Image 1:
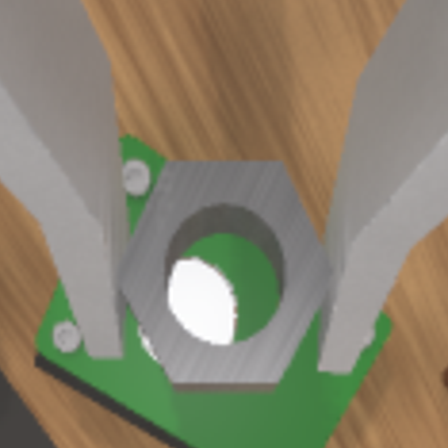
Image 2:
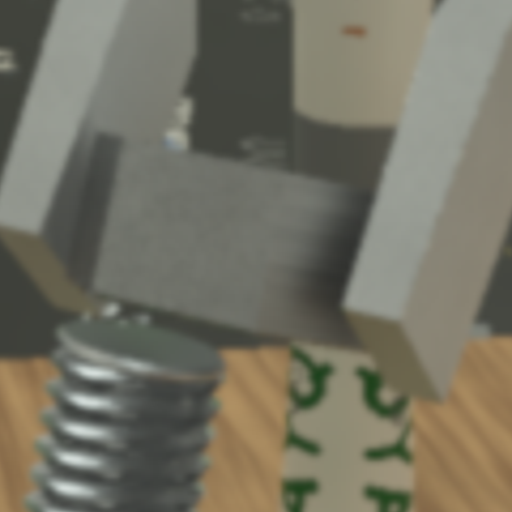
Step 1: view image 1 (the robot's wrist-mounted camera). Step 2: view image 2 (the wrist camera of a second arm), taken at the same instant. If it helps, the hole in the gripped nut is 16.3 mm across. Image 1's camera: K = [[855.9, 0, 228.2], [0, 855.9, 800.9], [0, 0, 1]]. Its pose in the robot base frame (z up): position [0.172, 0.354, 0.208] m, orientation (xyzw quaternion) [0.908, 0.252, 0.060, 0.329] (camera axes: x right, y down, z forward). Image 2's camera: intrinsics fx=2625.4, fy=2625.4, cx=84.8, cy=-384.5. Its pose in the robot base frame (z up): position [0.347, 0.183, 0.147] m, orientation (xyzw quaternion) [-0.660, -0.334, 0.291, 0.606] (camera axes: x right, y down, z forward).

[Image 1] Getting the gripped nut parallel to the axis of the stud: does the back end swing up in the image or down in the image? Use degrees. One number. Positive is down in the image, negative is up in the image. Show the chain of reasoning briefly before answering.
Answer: Leading end at [223, 297]
10 mm back along its center line: [224, 281]
If it were straight, that would be at [226, 295]
The difference has a component of 13.3 px up in the image
At about 8.48 px/mm, that's 13.3 / 8.48 = 1.6 mm
Its back end leans asin(1.6 / 10) = 9° that way, so its leading end points down in the image
=> 9
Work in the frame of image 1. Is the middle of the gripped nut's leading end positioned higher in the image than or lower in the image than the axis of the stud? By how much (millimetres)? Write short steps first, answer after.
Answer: Leading end at [223, 297], stud at [187, 315]
Gap along the axis ≈ 3.5 mm
Pushed straight on, it lands at [222, 298]
Its miss has a component of 17.4 px up in the image
Scale that way ≈ 7.59 px/mm
Offset = 17.4 / 7.59 = 2.3 mm
=> 2.3 mm higher
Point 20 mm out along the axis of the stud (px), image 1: [187, 313]
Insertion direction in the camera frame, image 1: [-0.05, -0.48, 0.88]
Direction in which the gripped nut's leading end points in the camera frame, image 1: [-0.02, -0.34, 0.94]
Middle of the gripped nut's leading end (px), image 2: [215, 316]
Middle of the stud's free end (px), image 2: [142, 343]
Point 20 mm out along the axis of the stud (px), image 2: [183, 121]
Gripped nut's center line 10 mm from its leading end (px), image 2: [237, 203]
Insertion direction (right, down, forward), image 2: [-0.18, 0.98, -0.03]
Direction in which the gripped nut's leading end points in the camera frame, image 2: [-0.21, 0.96, -0.19]
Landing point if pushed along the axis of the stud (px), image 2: [208, 355]
